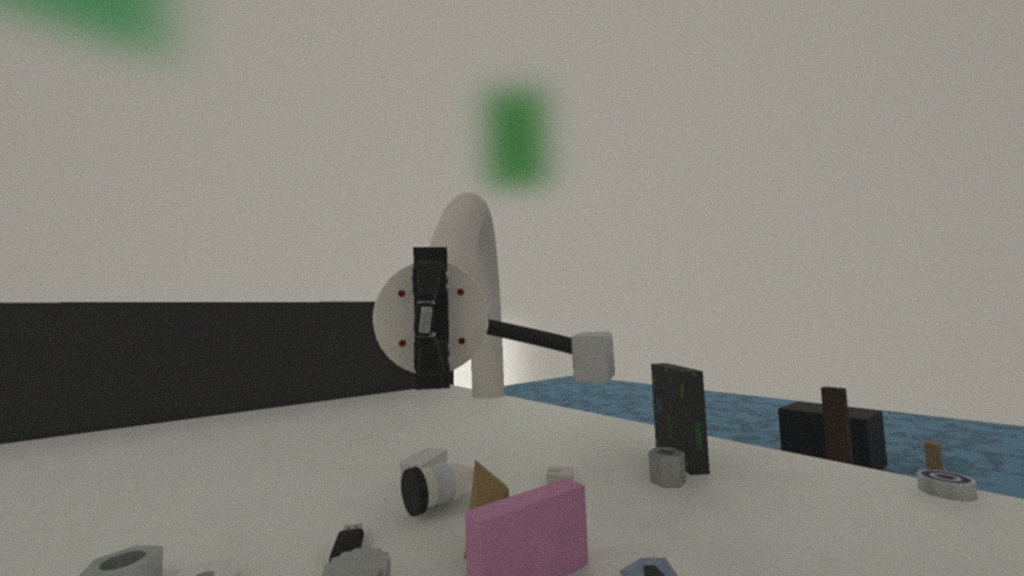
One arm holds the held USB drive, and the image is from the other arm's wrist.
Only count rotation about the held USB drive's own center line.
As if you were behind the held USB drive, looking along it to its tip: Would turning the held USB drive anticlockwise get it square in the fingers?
No
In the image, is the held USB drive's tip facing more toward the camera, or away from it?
Toward
